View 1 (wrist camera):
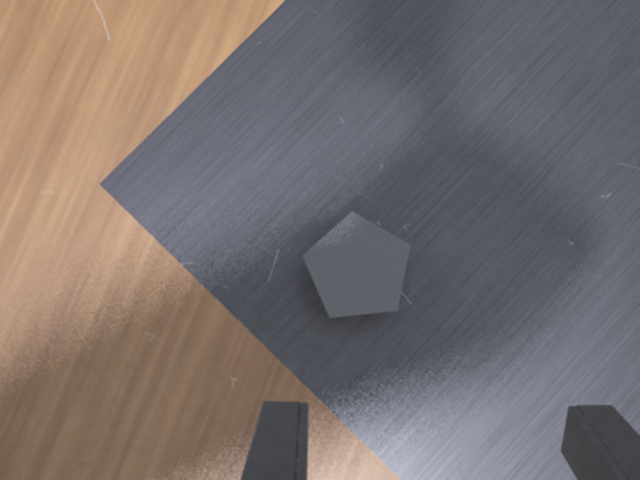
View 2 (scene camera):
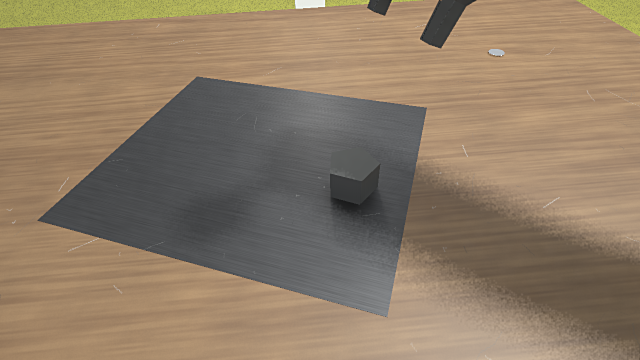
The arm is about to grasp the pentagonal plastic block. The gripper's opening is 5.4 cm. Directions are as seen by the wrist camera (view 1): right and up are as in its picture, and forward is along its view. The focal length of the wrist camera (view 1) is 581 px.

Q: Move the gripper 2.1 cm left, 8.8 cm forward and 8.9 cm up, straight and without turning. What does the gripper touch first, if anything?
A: Nothing

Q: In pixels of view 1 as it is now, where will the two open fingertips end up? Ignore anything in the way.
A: [254, 101] and [403, 103]
